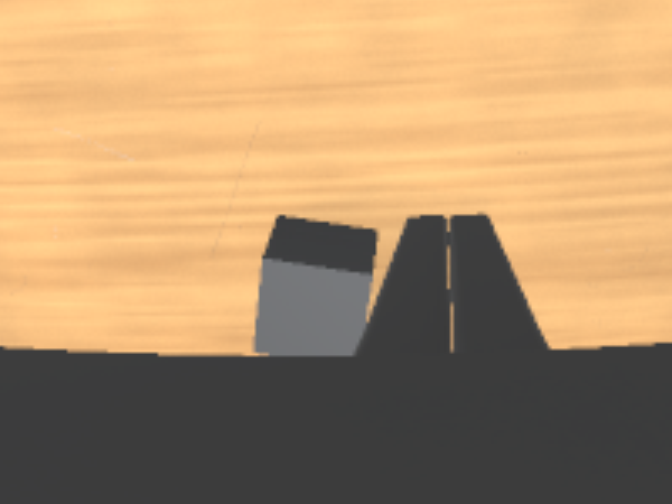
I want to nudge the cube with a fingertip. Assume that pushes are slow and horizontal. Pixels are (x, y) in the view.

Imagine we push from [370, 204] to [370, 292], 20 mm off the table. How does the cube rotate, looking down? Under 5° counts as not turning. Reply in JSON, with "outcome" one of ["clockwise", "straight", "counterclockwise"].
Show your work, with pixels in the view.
In the view, it goes mostly down.
The center of mass is at [317, 290]. Projected to the push's height, it's at [315, 297].
The push's line passes right of the center of mass.
Pushing down, right of the center of mass, turns it clockwise.
Answer: {"outcome": "clockwise"}
